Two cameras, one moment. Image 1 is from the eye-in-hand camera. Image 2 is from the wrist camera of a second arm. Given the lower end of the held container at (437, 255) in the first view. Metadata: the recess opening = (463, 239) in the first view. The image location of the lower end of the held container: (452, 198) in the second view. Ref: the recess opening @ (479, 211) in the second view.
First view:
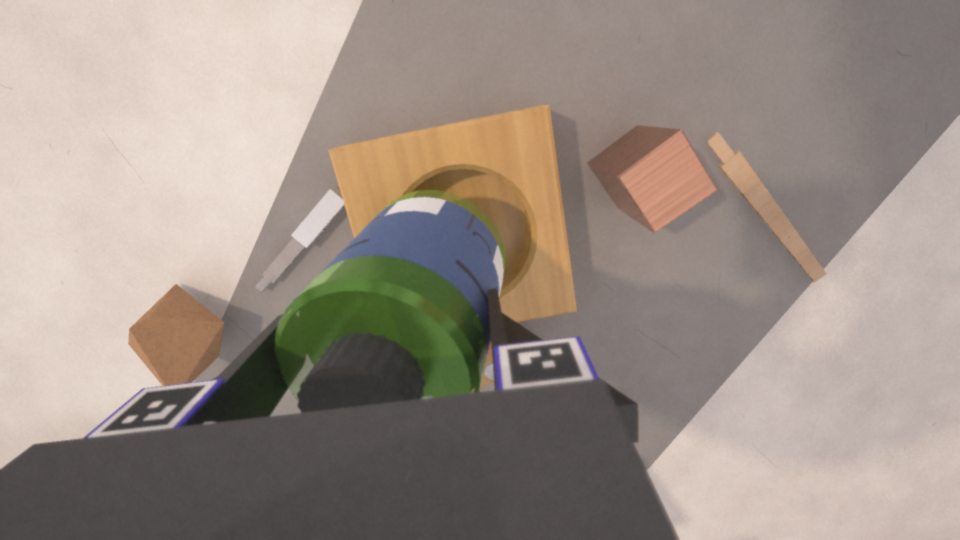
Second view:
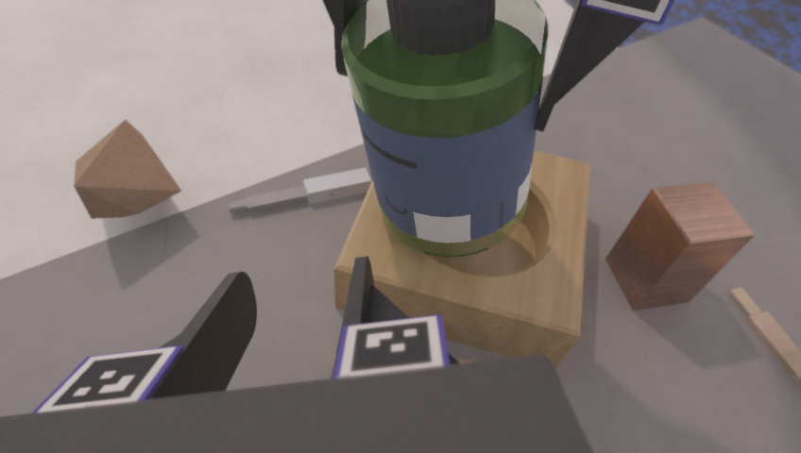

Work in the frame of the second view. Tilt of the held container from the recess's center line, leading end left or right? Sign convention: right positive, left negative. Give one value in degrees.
+10

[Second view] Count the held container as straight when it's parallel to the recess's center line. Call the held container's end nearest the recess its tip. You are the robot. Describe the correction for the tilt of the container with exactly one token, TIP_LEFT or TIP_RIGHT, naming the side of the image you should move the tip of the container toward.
TIP_LEFT

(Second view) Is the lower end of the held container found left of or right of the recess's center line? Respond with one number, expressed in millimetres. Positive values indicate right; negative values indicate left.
-10.4

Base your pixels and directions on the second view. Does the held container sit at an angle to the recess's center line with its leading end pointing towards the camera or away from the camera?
Away

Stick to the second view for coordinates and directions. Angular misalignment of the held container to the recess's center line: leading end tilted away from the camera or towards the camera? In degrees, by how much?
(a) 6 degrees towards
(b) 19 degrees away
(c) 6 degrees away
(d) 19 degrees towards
c
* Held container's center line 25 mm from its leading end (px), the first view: (420, 287)
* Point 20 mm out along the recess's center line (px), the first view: (462, 255)
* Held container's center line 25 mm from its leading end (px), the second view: (449, 148)
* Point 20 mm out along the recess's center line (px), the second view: (490, 173)
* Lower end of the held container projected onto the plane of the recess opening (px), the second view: (449, 209)
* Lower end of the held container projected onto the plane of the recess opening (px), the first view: (438, 250)
